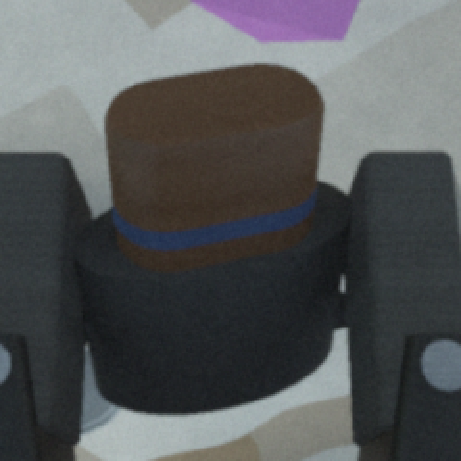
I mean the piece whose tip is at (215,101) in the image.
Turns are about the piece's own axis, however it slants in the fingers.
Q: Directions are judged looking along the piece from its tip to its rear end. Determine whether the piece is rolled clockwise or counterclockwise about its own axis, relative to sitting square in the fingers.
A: Counterclockwise

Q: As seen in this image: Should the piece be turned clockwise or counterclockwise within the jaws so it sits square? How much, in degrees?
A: Clockwise, 16 deg

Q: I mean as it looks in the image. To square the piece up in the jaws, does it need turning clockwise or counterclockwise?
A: Clockwise

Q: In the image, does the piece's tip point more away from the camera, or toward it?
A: Toward

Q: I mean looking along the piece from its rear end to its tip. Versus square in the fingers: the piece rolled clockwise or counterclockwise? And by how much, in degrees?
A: Clockwise, 16 deg
